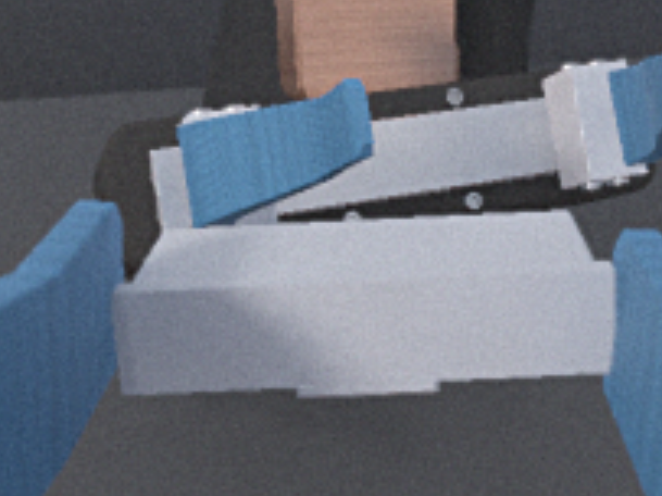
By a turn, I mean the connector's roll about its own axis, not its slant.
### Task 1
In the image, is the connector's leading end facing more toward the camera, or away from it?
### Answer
Away
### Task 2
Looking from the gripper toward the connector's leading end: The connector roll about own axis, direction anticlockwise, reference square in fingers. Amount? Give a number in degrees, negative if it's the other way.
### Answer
6
